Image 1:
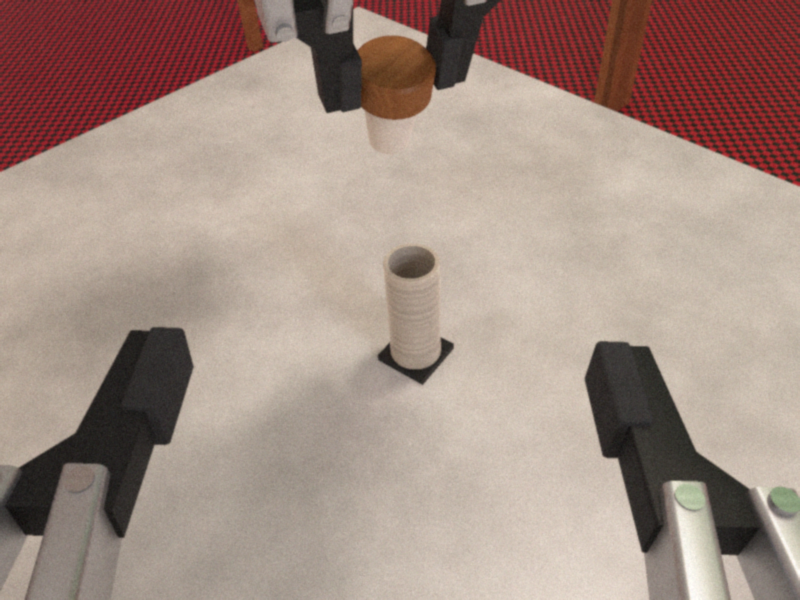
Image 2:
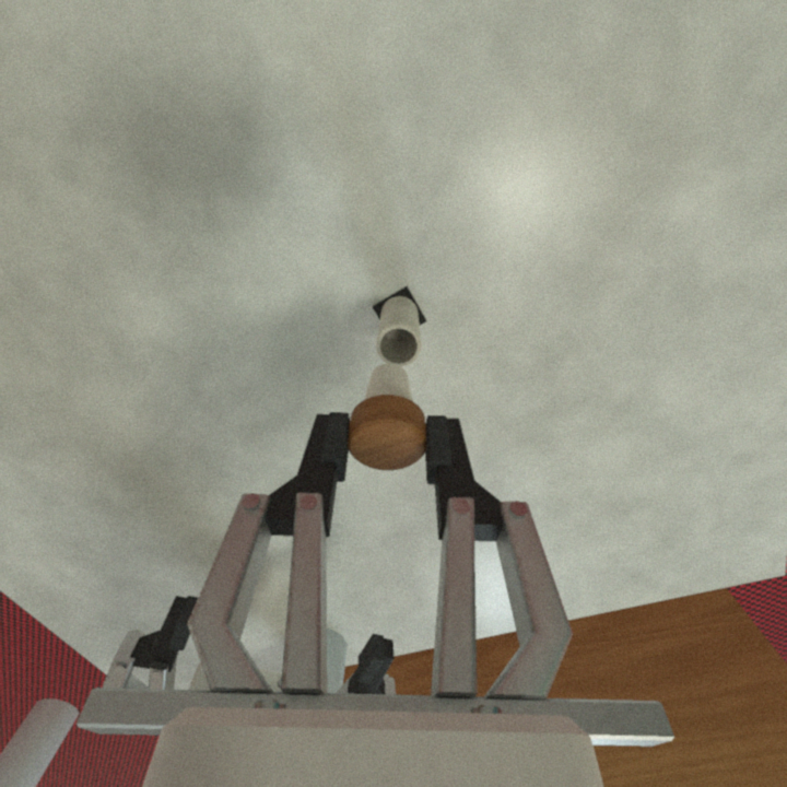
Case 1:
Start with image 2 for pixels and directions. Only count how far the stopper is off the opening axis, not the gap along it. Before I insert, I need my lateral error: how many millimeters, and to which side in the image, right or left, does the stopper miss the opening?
3 mm, left

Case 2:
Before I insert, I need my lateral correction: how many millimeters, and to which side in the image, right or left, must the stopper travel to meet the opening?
3 mm, right

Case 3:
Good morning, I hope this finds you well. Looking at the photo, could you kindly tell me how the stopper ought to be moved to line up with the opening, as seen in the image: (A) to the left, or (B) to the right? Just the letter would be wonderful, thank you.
B

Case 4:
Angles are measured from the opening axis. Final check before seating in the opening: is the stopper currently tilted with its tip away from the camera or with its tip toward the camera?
It is tilted with its tip 16° toward the camera.

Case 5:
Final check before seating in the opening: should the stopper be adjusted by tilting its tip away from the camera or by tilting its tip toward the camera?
It should be adjusted by tilting its tip 16° away from the camera.

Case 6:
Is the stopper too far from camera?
No

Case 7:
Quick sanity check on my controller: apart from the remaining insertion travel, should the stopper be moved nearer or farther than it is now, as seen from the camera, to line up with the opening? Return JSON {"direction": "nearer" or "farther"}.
{"direction": "farther"}

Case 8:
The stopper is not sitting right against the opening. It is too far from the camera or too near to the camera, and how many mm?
Too near to the camera, by 8 mm.
